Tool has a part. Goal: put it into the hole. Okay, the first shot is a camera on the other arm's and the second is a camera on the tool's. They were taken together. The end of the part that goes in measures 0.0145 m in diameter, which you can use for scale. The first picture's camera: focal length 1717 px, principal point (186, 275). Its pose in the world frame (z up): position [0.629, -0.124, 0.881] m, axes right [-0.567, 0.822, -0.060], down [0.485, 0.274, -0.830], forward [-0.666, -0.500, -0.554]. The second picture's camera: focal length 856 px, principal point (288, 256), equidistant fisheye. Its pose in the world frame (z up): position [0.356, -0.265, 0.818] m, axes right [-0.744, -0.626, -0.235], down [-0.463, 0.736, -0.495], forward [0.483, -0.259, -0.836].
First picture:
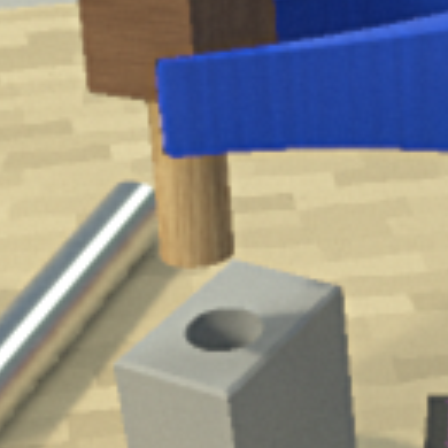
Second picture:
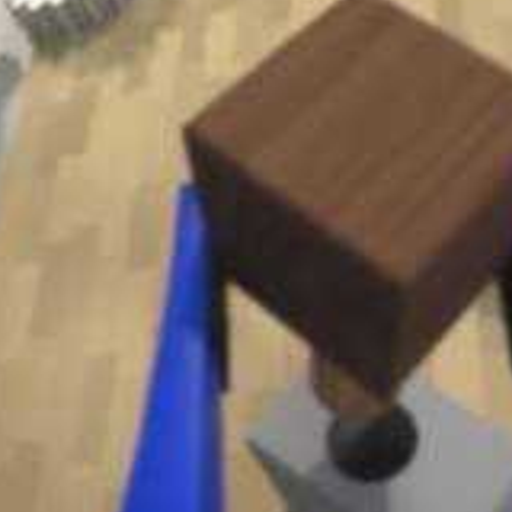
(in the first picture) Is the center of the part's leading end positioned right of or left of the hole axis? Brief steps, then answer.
Leading end at (198, 254), hole at (224, 329)
Gap along the axis ≈ 18.4 mm
Pushed straight in, it lands at (208, 332)
Its miss has a component of 15.7 px left
Scale that way ≈ 4.97 px/mm
Offset = 15.7 / 4.97 = 3.2 mm
Final answer: left
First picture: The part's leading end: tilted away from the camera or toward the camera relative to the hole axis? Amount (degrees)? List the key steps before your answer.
If it were straight, the part would be seen about 60° from end-on
It's seen about 69° from end-on
Its back end leans 69 - 60 = 9° away from the camera, so its leading end points toward the camera
Final answer: toward, 9°
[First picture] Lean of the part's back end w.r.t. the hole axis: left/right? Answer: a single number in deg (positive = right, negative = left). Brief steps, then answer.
Leading end at (198, 254)
30 mm back along its center line: (185, 106)
If it were straight, that would be at (179, 116)
The difference has a component of 7.5 px right
At about 5.32 px/mm, that's 7.5 / 5.32 = 1.4 mm
Its back end leans asin(1.4 / 30) = 3° that way, so its leading end points left
Final answer: 3
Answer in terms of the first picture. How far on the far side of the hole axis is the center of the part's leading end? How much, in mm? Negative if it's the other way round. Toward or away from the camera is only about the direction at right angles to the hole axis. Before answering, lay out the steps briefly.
The first picture: leading end at (198, 254), hole at (224, 329)
The second picture: leading end at (356, 376), hole at (371, 439)
Let g be the gap along the axis, d the offset away from the first picture's camera, and s the offset to the right in the first picture
s ≈ -3.2 mm
In the first picture it looks 15.2 mm out along the axis: 0.84 g + 0.55 d = 15.2
In the second picture it looks 0.4 mm across the axis (right is positive): 0.97 d - 0.26 s = 0.4
Solving: g = 18.4 mm, d = -0.4 mm
Final answer: -0.4
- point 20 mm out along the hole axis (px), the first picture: (213, 244)
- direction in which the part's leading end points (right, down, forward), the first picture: [0.08, 0.92, 0.37]
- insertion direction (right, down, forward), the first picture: [0.12, 0.85, 0.52]
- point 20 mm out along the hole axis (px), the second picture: (357, 390)
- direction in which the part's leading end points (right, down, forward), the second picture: [0.03, 0.51, 0.86]
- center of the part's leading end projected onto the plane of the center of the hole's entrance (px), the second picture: (369, 421)
